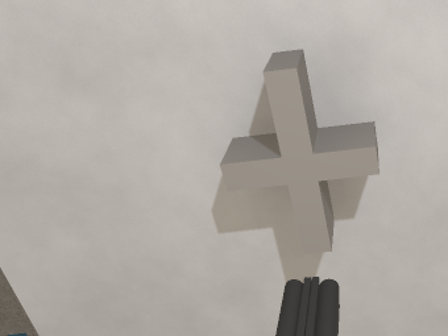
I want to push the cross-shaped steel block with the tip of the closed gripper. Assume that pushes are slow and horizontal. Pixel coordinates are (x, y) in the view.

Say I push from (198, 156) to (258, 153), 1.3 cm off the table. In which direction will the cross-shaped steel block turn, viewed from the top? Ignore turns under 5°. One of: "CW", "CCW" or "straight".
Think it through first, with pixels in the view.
In the view, it goes mostly right.
The center of mass is at (303, 155).
The push's line passes through the center of mass.
Pushing right, through the center of mass, slides it with almost no turn.
Answer: straight
